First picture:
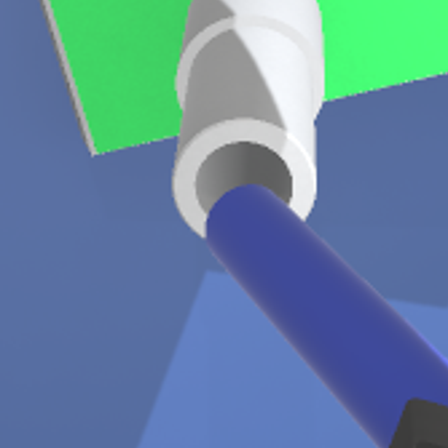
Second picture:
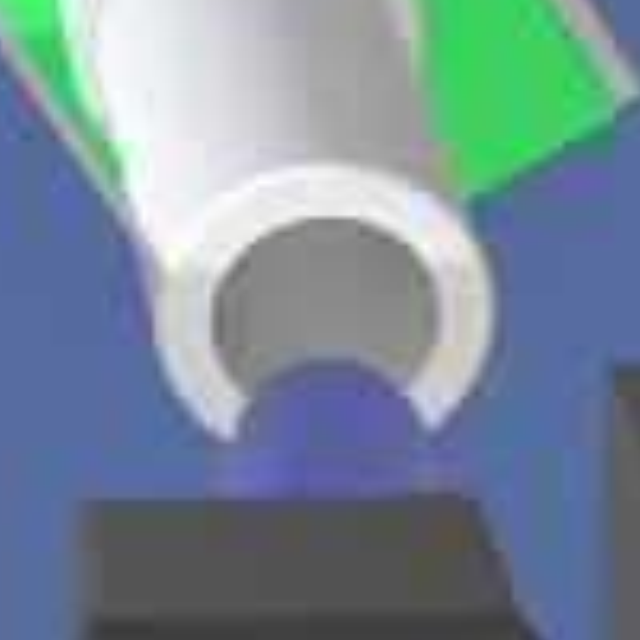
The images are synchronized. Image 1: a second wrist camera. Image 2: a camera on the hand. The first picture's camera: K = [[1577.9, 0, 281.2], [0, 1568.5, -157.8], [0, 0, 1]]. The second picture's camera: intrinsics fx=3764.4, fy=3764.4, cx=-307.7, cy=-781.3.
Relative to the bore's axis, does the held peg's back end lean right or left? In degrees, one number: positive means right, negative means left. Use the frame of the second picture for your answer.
-5

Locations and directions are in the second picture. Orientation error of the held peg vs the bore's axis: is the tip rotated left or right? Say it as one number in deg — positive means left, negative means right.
-5

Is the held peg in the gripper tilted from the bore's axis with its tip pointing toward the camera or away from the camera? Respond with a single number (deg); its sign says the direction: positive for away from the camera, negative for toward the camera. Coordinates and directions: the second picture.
22

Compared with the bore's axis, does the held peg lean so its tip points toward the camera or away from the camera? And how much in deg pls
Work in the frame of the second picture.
Away, 22 degrees

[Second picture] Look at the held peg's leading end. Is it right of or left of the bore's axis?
Left

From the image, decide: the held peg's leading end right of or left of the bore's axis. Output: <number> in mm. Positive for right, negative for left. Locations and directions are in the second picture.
-1.9
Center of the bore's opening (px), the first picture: (244, 186)
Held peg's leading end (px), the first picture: (245, 225)
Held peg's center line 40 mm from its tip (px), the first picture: (373, 361)
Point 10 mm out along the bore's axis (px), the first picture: (241, 219)
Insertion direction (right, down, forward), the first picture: [0.01, -0.25, 0.97]
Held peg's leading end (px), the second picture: (331, 460)
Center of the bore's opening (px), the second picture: (325, 320)
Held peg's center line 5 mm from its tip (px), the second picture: (328, 481)
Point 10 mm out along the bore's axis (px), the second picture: (352, 411)
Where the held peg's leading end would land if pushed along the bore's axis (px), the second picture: (293, 320)
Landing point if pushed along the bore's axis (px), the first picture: (248, 174)
